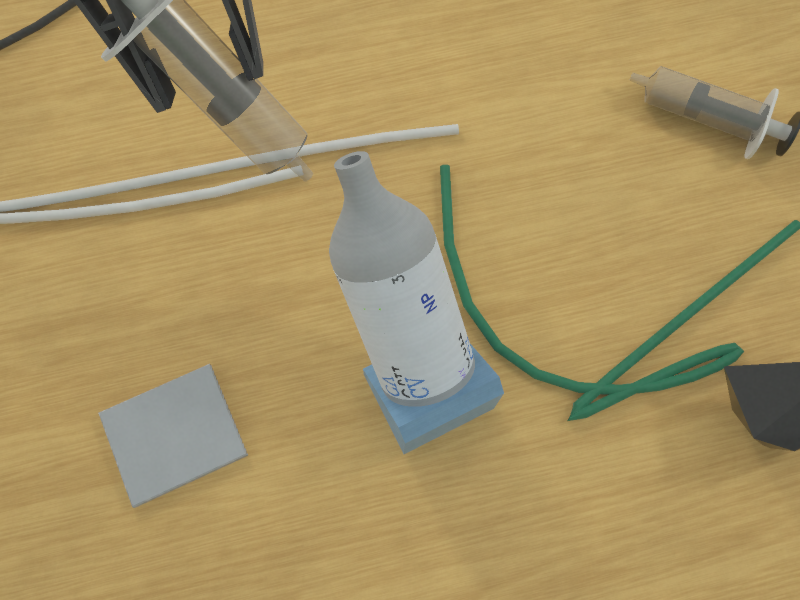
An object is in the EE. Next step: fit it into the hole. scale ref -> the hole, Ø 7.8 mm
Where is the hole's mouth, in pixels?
(351, 160)

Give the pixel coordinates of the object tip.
(308, 177)

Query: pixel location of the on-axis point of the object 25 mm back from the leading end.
(258, 124)

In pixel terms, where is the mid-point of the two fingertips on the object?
(211, 87)

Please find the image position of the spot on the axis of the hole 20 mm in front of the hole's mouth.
(333, 111)

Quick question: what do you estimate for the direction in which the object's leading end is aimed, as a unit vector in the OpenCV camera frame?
[0.60, 0.61, 0.51]

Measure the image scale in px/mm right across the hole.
2.7

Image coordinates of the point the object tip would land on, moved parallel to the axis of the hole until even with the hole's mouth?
(317, 199)

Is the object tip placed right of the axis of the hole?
no

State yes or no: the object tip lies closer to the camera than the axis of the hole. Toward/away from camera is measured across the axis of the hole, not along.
yes

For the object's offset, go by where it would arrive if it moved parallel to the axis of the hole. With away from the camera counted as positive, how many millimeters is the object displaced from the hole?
-23.0 mm

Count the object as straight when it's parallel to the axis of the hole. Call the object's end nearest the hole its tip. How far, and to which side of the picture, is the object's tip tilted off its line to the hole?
21.0° to the right

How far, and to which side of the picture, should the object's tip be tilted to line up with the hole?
21.0° to the left
